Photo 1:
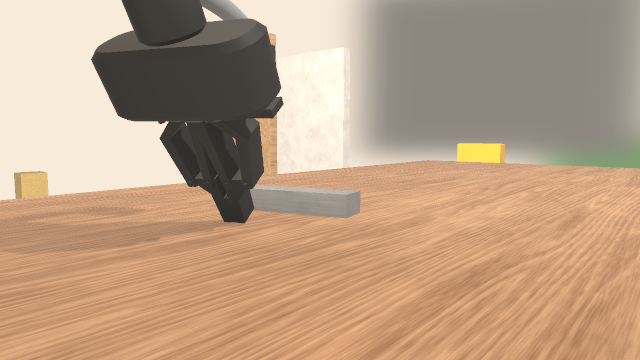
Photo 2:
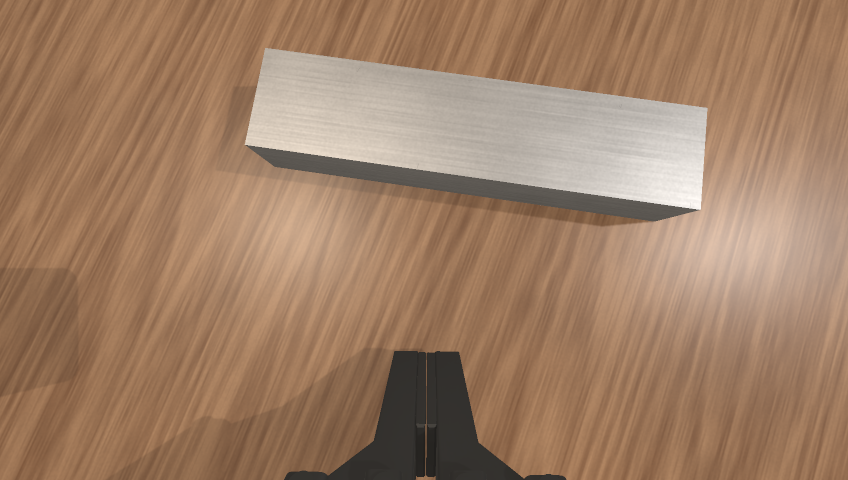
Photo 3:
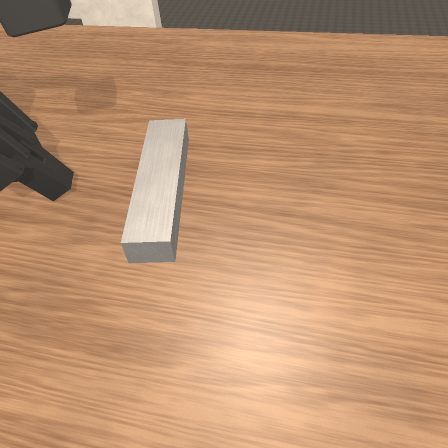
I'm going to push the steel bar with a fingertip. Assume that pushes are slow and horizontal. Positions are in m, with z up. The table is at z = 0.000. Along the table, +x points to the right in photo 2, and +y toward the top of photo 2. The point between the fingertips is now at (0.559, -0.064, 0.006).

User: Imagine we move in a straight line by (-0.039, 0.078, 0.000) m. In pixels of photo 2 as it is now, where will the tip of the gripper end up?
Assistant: (300, 117)

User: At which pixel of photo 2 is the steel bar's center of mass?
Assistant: (471, 140)

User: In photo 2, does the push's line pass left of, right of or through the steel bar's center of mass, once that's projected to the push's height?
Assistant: Left of it

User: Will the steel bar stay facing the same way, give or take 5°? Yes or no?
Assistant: No

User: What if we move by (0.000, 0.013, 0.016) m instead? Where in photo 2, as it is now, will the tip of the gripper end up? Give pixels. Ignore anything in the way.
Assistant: (426, 339)

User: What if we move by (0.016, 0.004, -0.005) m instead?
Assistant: (478, 356)
